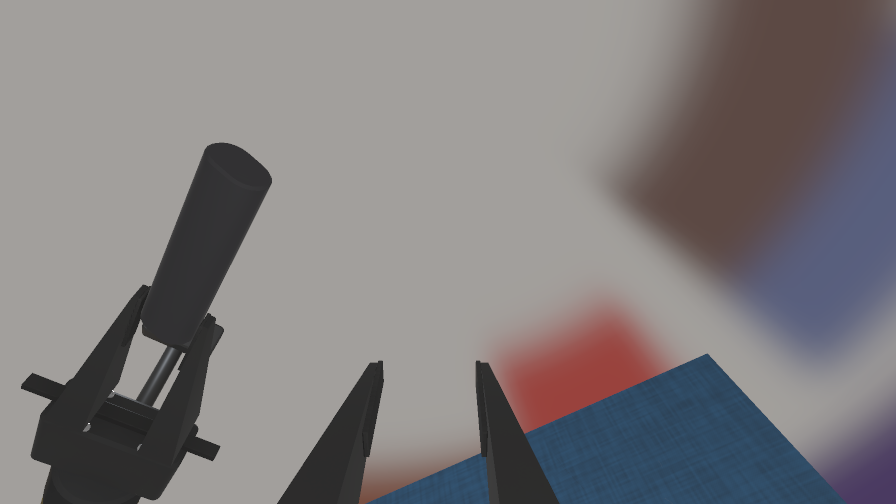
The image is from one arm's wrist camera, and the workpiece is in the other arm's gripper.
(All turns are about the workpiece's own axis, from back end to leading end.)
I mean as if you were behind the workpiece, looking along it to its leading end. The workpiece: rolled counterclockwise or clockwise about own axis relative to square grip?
Counterclockwise
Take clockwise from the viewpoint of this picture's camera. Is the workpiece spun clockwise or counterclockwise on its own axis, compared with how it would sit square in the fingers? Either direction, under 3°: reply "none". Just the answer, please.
Clockwise
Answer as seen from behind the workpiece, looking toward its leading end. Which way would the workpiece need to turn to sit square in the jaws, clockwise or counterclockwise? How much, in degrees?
Clockwise, 21°
